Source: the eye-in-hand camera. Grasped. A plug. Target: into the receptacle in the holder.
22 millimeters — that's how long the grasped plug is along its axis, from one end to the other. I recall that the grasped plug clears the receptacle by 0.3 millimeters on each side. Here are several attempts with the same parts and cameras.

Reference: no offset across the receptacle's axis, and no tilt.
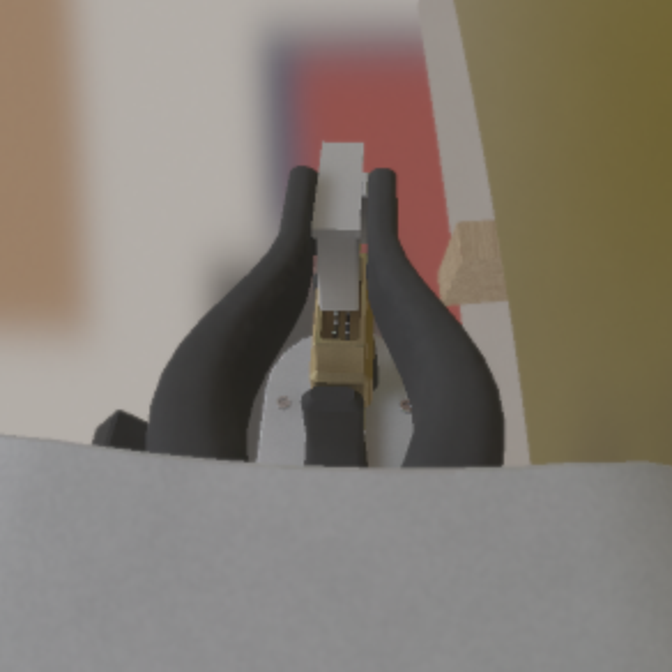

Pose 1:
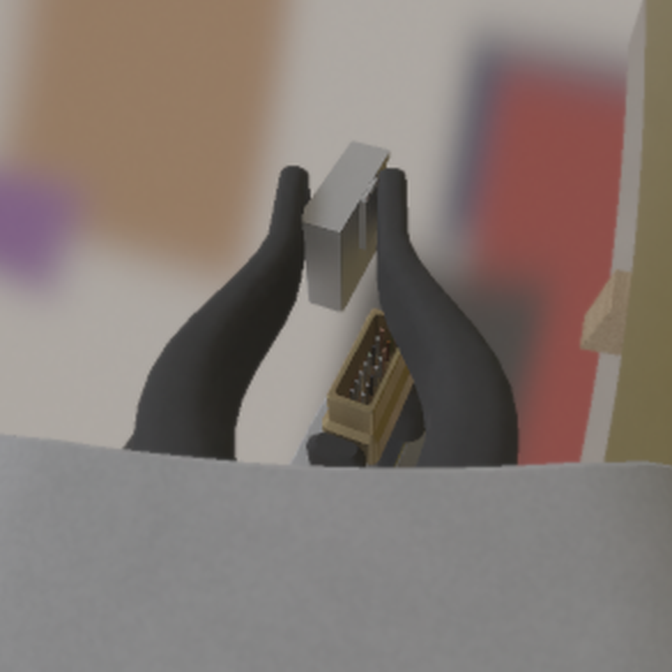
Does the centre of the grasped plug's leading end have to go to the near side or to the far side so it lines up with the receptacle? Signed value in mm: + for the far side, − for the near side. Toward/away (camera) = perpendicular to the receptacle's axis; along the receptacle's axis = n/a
-9

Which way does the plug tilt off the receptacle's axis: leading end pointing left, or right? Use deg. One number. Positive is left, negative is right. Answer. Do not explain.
0

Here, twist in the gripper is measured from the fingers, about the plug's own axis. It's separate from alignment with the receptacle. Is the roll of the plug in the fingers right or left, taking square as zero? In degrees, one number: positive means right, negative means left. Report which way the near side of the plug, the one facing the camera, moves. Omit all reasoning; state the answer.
-20

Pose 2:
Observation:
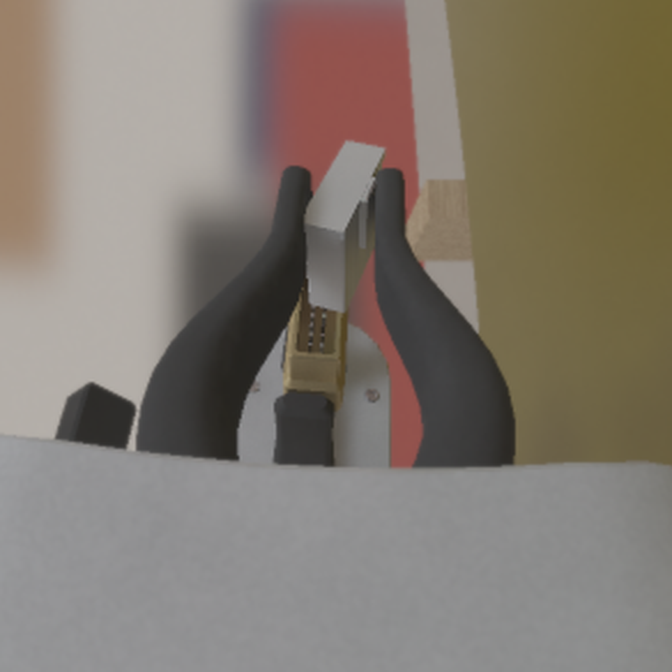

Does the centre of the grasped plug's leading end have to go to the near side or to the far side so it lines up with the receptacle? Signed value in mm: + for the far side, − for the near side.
-1

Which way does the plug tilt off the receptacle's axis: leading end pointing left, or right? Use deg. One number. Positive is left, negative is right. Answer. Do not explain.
-4

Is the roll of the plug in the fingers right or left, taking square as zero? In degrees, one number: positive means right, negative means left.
-16

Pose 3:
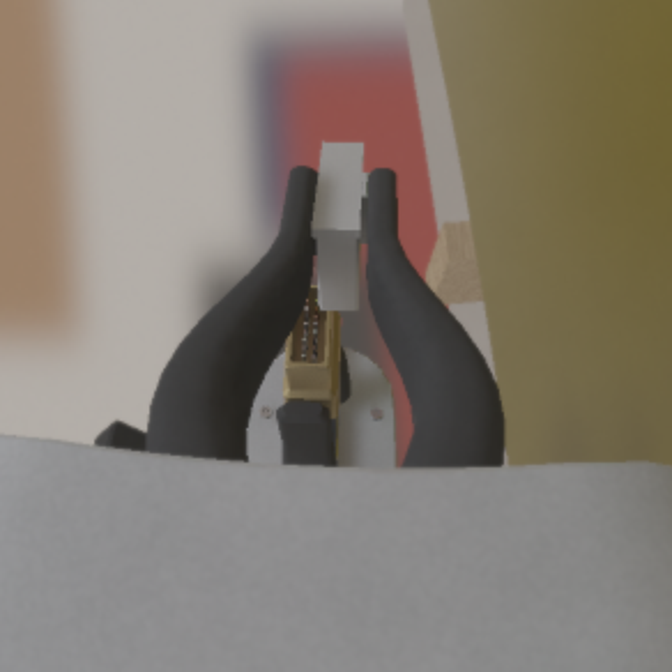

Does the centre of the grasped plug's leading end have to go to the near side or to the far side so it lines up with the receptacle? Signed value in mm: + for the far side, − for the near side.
9

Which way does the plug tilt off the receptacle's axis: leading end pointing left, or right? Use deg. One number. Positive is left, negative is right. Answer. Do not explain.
0

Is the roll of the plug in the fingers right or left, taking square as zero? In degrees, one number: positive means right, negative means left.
0

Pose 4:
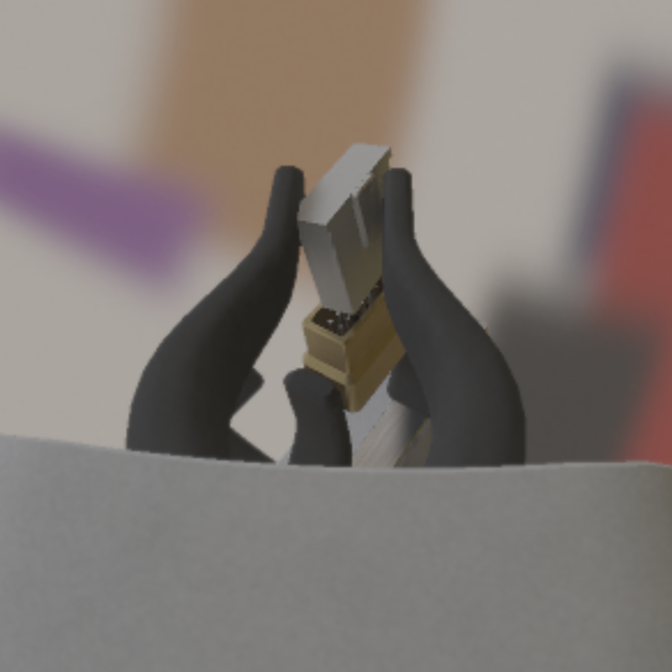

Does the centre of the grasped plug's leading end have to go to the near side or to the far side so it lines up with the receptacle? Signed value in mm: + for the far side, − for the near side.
-2

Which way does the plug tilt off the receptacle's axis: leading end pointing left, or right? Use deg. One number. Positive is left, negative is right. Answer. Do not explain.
-7

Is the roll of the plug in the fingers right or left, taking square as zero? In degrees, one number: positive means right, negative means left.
-27

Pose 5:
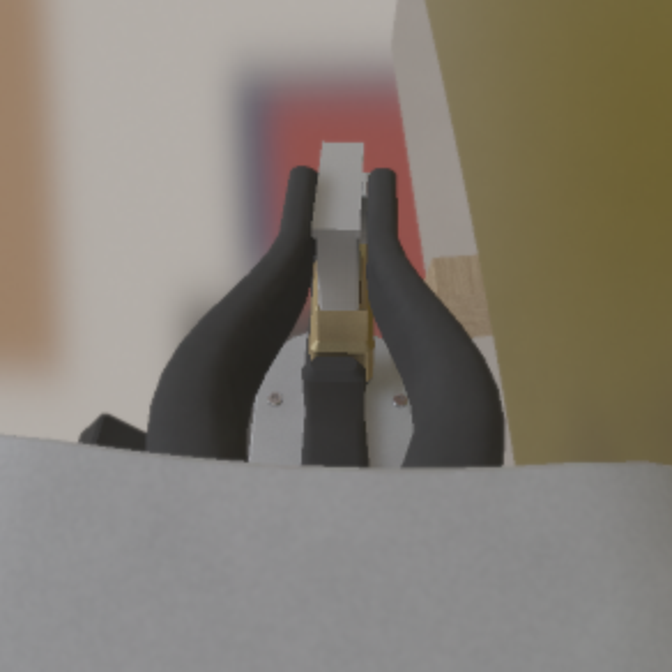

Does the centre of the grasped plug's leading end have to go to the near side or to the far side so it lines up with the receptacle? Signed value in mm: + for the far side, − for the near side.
5

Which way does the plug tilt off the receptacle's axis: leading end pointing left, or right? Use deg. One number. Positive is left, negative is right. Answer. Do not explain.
-1

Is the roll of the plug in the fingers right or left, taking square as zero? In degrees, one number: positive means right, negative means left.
0

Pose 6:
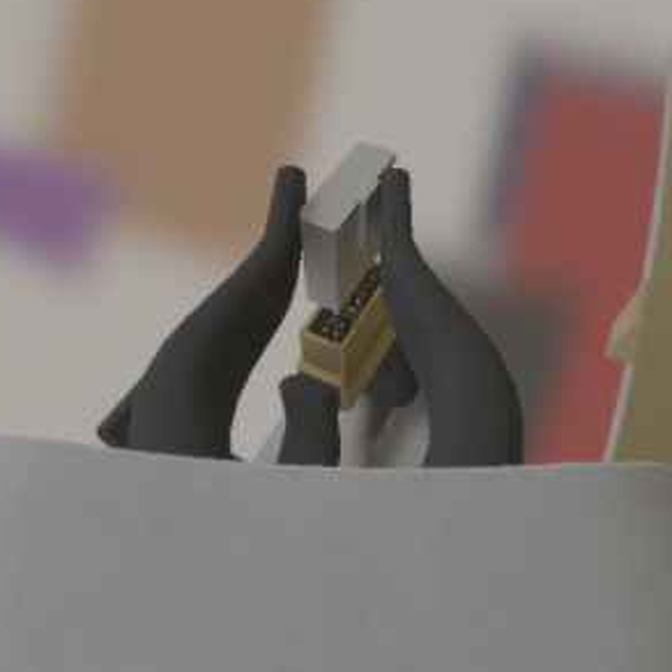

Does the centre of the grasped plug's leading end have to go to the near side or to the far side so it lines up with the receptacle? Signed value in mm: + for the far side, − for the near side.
0

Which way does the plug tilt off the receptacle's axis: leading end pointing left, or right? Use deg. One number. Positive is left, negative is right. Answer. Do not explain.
0

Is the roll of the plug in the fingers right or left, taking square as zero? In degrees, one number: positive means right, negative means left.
-25

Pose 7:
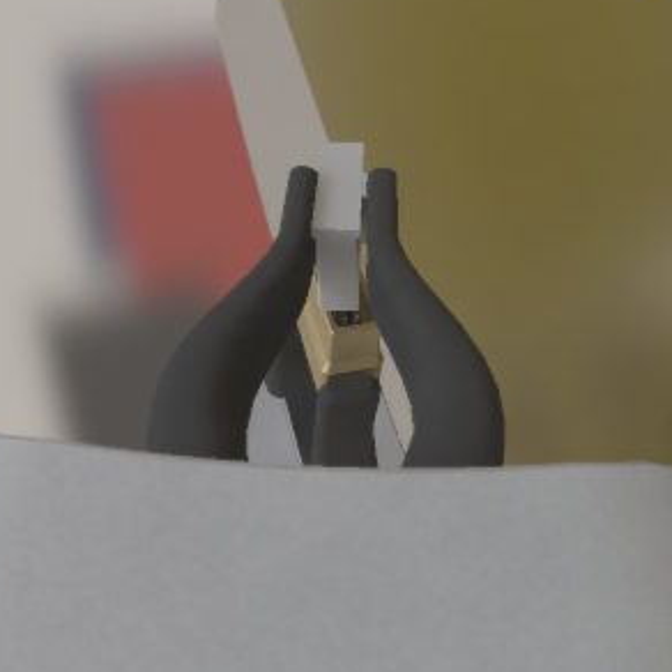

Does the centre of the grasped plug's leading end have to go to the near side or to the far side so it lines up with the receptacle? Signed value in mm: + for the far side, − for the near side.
0

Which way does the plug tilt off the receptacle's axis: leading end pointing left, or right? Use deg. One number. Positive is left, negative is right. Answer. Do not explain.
-5

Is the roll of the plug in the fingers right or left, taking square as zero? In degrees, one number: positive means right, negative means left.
0
